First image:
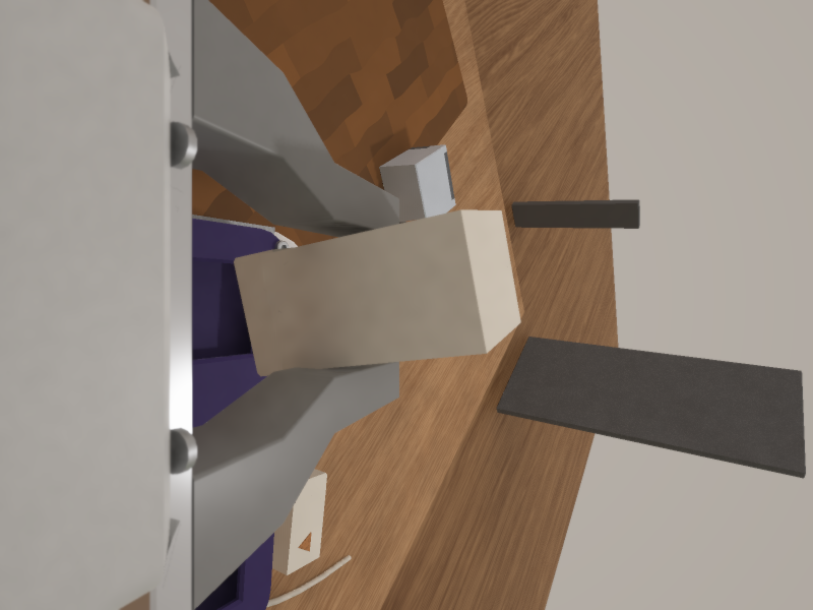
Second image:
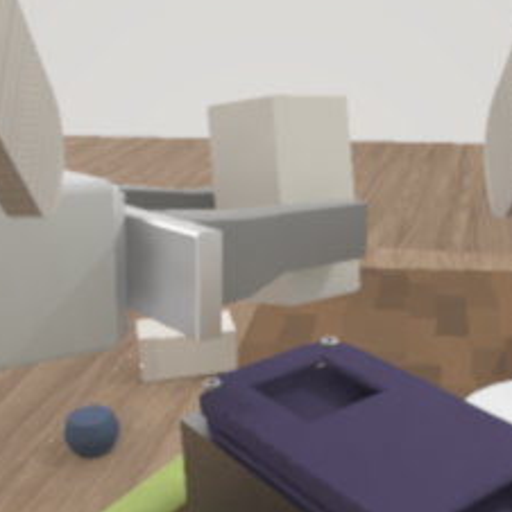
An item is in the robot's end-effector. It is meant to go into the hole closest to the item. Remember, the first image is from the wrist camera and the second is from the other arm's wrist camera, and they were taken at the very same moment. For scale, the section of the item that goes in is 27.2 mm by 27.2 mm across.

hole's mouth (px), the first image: (221, 310)
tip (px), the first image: (281, 308)
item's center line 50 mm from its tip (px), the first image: (472, 277)
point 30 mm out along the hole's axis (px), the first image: (297, 322)
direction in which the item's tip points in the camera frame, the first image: [-0.89, 0.14, 0.44]
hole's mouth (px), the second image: (316, 386)
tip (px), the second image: (292, 295)
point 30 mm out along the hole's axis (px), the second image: (314, 291)
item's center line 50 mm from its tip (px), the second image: (278, 118)
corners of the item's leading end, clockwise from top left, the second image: (227, 300), (291, 287), (356, 290), (293, 305)
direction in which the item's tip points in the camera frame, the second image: [0.08, 0.99, 0.08]
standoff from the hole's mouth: 29.1 mm
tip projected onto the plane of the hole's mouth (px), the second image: (295, 387)
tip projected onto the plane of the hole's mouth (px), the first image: (206, 298)
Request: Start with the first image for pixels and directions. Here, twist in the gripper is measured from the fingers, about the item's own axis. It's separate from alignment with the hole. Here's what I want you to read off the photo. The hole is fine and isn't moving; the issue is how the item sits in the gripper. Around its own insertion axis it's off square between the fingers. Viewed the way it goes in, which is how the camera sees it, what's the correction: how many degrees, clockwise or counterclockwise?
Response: 9 degrees clockwise
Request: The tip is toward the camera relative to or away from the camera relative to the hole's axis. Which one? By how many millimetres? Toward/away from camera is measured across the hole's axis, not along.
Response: toward, 5.5 mm
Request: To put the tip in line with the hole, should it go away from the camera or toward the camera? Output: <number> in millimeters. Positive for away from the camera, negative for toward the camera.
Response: 5.5
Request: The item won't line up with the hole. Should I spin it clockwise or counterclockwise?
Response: Spin it 9° clockwise.
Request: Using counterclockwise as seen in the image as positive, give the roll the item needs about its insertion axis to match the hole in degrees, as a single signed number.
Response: -9
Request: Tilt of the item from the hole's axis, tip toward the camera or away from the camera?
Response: toward
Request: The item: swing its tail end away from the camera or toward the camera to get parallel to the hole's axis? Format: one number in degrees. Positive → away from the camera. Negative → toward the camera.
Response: -5
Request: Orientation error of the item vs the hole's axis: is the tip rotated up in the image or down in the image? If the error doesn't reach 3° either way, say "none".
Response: down
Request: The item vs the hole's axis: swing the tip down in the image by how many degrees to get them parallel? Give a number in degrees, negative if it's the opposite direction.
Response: -13
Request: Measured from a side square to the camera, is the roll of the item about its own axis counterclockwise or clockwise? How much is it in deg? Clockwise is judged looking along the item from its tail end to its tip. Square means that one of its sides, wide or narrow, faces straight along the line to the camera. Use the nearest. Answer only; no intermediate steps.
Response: counterclockwise, 4°
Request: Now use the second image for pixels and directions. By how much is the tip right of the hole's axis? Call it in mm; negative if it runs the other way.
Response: -6.2
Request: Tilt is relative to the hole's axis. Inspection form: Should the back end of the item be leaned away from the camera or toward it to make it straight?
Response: The back end should be leaned 14° toward the camera.
